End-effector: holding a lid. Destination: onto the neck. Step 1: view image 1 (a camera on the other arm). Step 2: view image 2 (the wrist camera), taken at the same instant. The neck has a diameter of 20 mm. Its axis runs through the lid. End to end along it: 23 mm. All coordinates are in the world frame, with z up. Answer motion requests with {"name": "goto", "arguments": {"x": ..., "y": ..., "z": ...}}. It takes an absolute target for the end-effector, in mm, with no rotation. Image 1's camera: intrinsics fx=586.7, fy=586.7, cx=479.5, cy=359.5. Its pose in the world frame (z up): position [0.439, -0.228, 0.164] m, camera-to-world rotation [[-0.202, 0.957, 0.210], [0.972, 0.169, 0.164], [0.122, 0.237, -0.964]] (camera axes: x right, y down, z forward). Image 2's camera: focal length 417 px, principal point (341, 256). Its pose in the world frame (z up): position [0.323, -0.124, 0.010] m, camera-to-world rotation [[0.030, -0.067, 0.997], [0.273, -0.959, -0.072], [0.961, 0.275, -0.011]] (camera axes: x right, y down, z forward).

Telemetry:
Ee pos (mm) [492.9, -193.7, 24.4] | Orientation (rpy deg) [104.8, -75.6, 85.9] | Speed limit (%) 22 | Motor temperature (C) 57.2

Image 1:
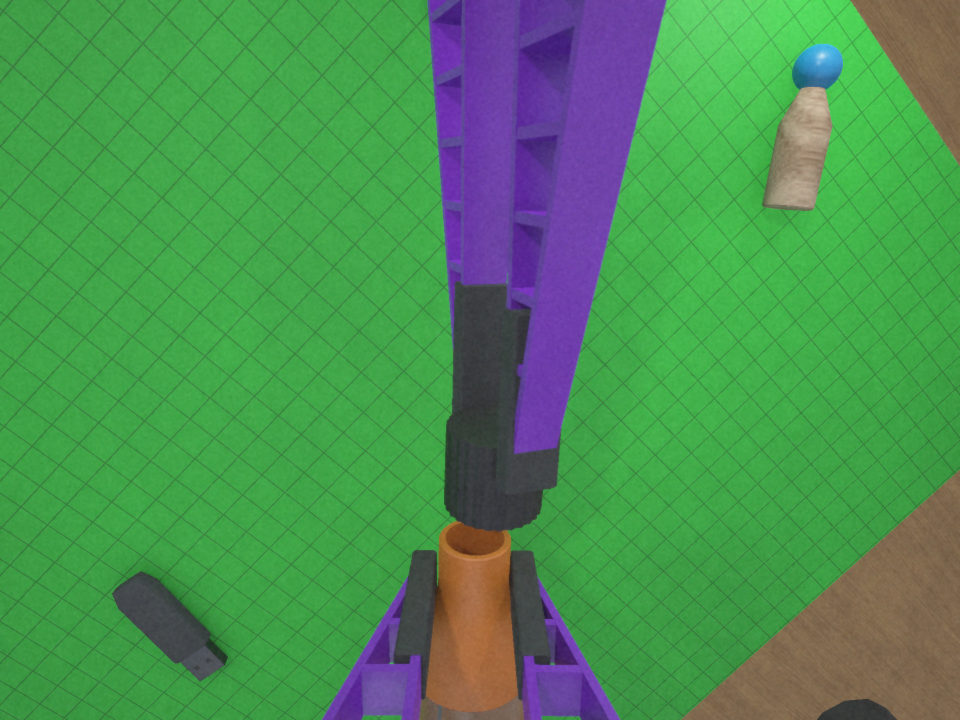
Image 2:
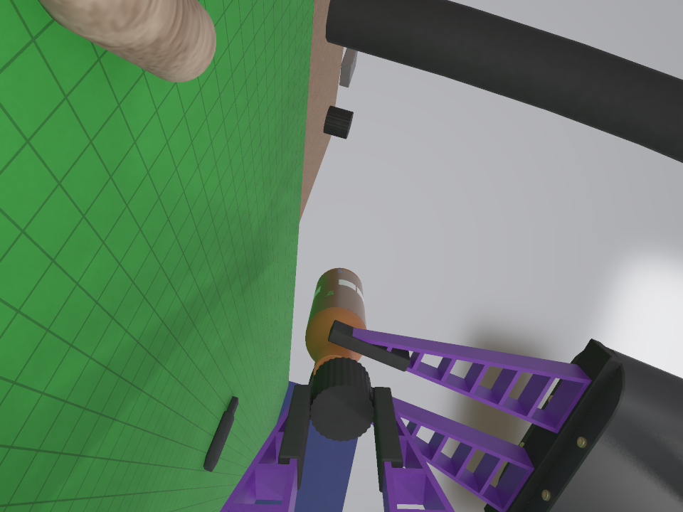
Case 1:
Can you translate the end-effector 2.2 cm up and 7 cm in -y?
{"name": "goto", "arguments": {"x": 492.9, "y": -263.7, "z": 46.4}}
